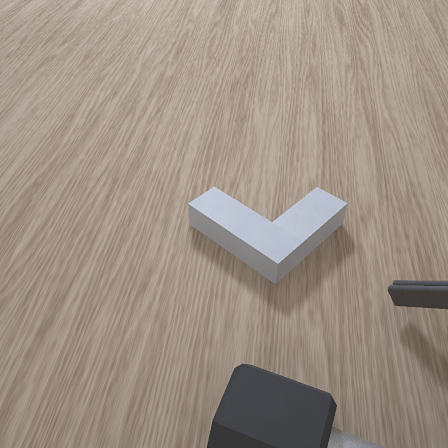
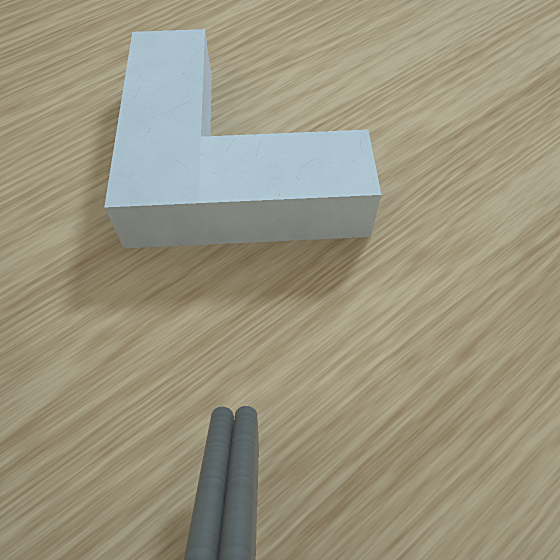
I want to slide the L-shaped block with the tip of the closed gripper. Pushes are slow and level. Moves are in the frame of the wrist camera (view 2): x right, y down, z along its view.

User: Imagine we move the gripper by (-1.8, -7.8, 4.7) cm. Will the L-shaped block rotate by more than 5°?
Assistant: Yes.

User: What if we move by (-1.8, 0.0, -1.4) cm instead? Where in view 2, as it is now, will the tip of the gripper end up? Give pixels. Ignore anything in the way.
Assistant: (137, 453)

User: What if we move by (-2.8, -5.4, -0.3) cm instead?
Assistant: (109, 193)
